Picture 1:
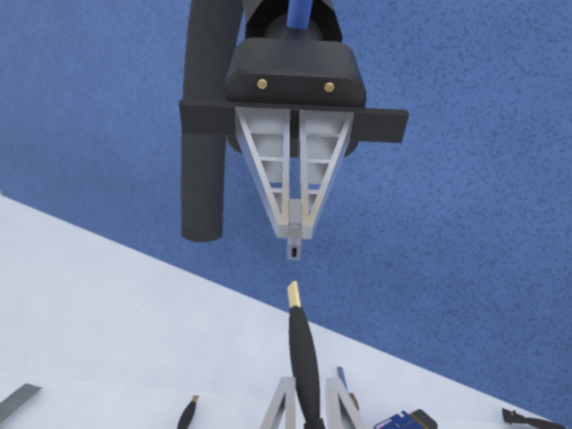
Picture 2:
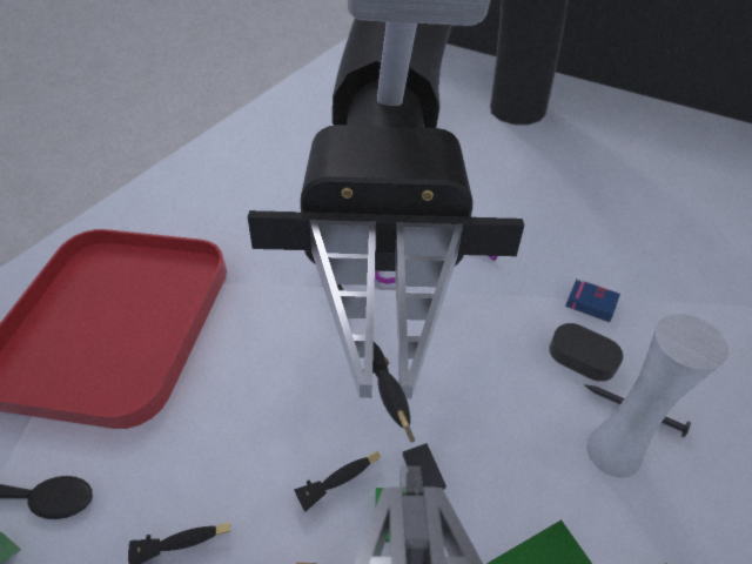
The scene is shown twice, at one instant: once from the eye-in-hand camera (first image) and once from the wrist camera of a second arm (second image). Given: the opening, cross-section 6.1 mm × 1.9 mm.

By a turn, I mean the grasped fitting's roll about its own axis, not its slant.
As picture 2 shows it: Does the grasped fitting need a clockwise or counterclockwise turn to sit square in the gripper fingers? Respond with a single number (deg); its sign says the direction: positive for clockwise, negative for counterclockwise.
24
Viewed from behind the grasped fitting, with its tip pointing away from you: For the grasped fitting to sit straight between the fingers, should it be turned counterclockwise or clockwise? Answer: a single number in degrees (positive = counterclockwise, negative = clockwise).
24
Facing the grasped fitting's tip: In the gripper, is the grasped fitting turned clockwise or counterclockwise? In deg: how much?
Counterclockwise, 24 deg
